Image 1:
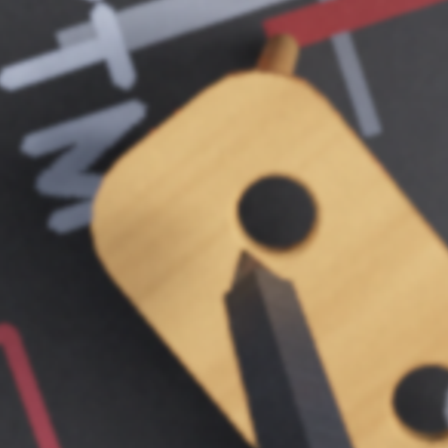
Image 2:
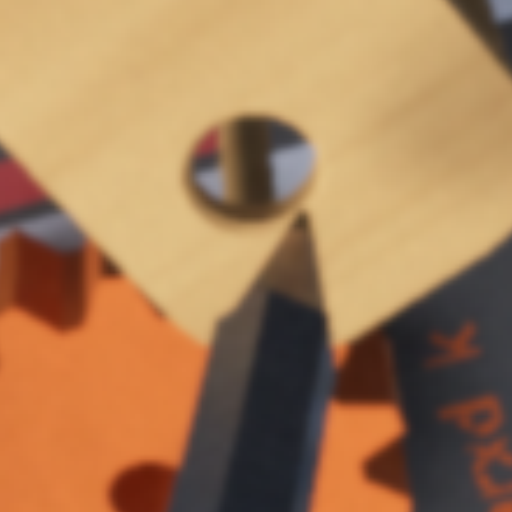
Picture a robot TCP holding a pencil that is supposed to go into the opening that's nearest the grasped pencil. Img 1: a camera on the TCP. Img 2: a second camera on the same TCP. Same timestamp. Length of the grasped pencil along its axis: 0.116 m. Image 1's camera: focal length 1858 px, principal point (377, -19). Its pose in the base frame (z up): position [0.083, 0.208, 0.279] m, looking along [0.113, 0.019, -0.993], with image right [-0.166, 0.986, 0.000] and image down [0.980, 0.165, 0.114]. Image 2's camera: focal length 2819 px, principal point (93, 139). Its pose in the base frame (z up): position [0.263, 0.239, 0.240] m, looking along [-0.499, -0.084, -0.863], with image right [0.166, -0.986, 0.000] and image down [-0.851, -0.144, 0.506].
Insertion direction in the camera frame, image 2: [0.00, -0.51, 0.86]
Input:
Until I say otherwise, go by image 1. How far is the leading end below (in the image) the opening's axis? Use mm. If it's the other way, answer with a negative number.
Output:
2.2
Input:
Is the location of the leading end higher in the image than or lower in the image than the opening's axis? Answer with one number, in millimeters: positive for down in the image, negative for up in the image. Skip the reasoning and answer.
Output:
2.2
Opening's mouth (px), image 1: (274, 216)
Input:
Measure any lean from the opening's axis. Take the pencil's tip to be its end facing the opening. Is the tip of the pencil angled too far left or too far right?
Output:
Too far left
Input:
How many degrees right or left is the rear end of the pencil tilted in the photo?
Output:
9.5° right.
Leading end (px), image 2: (304, 214)
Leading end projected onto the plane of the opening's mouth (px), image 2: (296, 151)
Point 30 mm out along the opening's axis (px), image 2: (274, 379)
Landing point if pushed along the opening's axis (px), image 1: (249, 232)
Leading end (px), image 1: (243, 252)
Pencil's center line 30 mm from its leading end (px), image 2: (262, 410)
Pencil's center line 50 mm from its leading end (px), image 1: (290, 406)
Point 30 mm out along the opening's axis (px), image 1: (260, 277)
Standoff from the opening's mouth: 10.0 mm
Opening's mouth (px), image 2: (254, 174)
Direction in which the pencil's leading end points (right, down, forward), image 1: [-0.17, -0.17, 0.97]
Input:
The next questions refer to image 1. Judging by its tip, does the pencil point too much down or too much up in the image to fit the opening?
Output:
up
